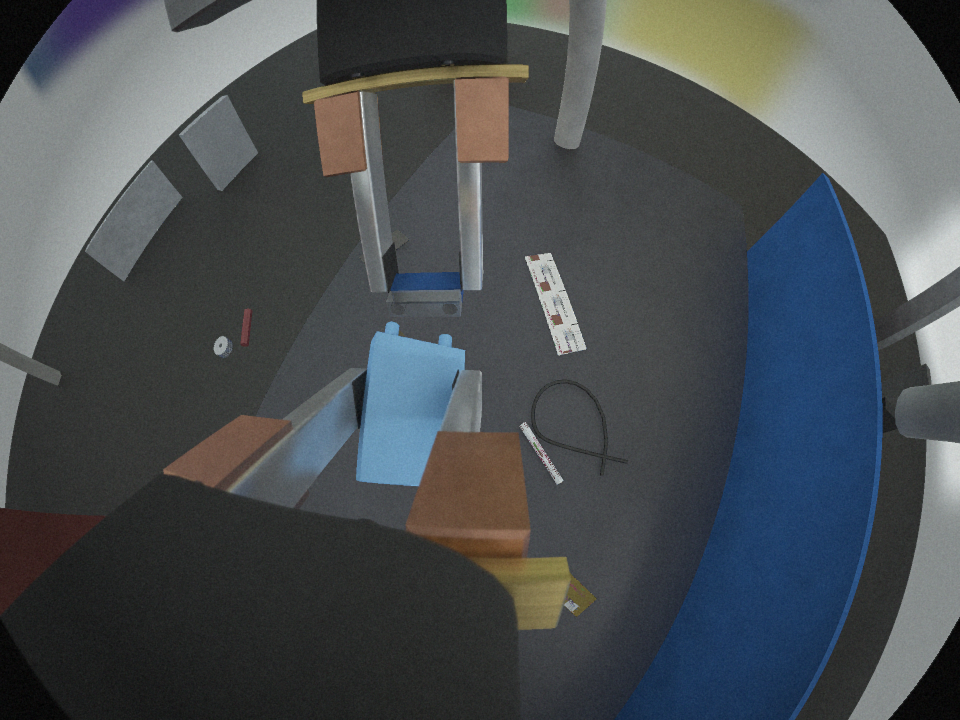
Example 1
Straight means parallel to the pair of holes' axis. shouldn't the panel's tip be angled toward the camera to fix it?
no

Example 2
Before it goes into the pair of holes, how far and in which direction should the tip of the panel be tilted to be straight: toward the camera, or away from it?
18° away from the camera

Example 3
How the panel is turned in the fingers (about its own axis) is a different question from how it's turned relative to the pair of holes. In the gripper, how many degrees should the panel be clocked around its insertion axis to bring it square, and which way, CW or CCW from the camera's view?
30° CCW

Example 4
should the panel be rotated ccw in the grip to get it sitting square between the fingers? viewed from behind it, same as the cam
yes

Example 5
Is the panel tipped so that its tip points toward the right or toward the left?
Its tip points toward the left.

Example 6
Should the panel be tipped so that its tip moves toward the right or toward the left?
Its tip should move toward the right.

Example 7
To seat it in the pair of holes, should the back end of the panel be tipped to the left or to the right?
left

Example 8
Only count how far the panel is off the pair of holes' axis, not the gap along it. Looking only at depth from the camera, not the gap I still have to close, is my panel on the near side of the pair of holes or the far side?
It's on the far side.

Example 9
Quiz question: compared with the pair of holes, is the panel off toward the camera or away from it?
Away from it

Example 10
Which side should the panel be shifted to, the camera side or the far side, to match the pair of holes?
The camera side, 2.0 mm.

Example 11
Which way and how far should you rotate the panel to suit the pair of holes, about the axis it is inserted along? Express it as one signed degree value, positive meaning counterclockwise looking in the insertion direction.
+30°
